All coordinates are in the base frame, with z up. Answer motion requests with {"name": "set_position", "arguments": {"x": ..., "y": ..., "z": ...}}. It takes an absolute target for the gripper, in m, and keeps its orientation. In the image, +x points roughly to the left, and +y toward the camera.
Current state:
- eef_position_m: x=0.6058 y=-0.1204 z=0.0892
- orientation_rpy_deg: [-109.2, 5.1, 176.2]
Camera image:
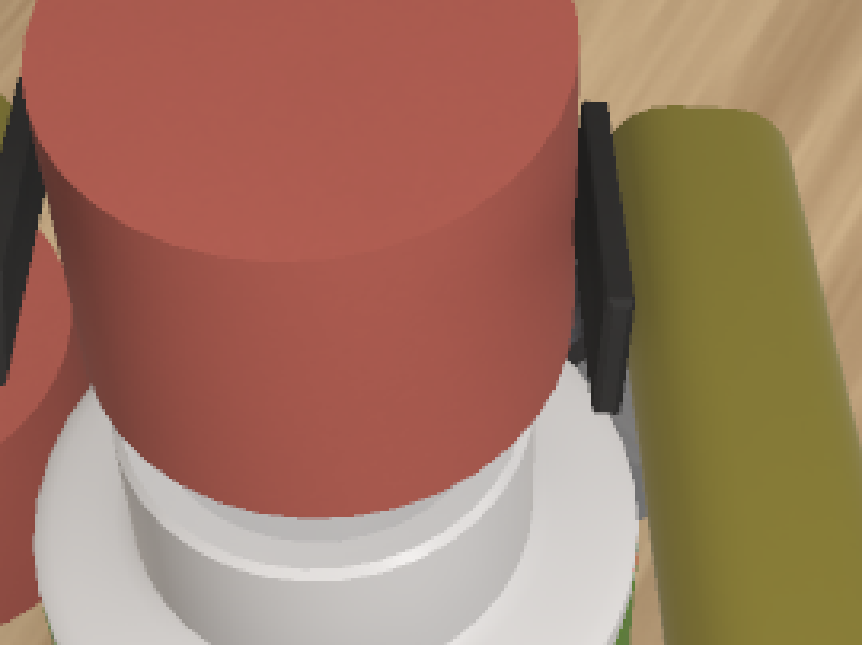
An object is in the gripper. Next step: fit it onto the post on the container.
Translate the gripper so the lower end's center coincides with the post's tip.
{"name": "set_position", "arguments": {"x": 0.6068, "y": -0.1196, "z": 0.0800}}
